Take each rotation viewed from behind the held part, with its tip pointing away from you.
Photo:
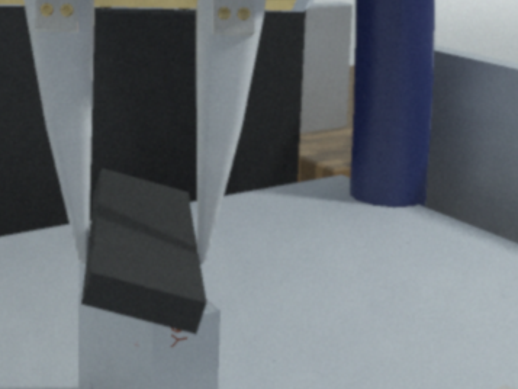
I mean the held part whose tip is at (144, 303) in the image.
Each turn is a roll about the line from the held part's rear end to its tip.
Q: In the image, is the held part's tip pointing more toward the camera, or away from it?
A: Toward
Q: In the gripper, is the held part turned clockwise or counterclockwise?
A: Counterclockwise
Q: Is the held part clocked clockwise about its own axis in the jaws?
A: No
